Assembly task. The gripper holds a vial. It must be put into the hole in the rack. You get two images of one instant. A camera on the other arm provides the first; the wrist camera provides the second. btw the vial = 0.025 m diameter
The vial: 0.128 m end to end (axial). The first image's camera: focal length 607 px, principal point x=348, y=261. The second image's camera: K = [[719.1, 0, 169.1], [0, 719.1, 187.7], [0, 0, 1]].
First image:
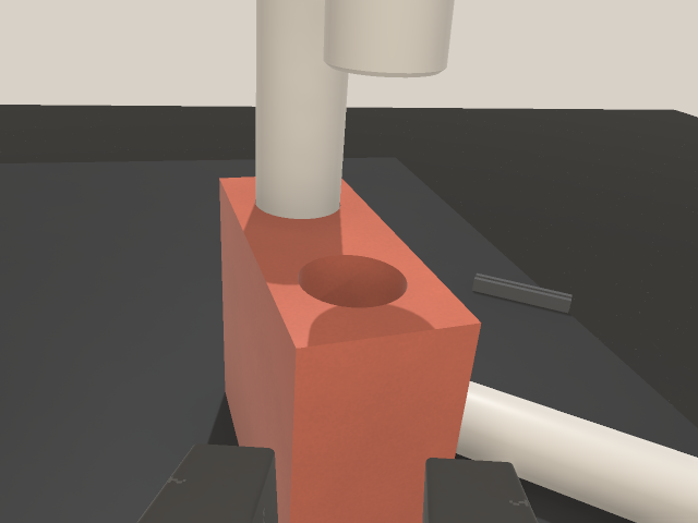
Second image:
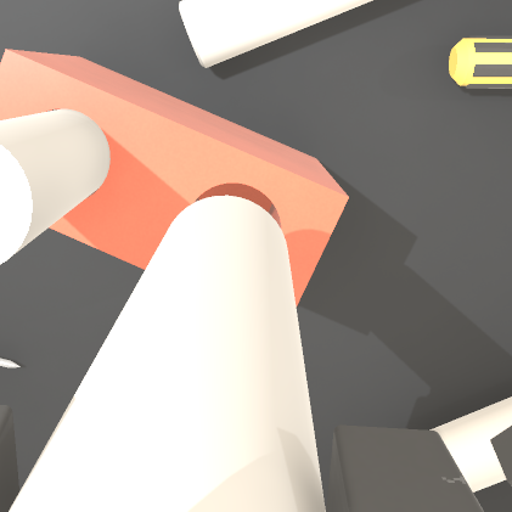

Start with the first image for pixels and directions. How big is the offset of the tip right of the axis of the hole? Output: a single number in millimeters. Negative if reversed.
2.9

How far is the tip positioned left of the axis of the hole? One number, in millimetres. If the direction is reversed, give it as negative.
-2.9

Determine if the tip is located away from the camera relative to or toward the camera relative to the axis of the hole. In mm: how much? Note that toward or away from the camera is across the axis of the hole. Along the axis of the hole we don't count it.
away, 4.2 mm

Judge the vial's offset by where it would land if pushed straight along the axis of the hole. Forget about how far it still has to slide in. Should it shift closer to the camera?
Yes

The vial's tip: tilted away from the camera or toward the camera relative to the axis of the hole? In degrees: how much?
0 deg

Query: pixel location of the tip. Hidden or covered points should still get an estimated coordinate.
x=384, y=68

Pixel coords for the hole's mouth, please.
x=352, y=279

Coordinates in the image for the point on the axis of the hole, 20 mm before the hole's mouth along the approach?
x=359, y=198

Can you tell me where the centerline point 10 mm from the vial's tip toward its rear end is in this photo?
x=388, y=15

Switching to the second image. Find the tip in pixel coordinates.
x=224, y=255

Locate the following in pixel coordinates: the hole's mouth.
x=232, y=230

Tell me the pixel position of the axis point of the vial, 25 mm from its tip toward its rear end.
x=217, y=295

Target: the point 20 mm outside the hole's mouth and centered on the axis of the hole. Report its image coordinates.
x=231, y=248

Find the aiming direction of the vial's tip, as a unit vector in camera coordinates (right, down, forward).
[0.12, -0.17, 0.98]

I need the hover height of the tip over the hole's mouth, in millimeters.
47.1 mm

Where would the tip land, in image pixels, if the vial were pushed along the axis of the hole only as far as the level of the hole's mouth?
x=229, y=211

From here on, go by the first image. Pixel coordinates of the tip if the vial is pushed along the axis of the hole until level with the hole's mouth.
x=365, y=272
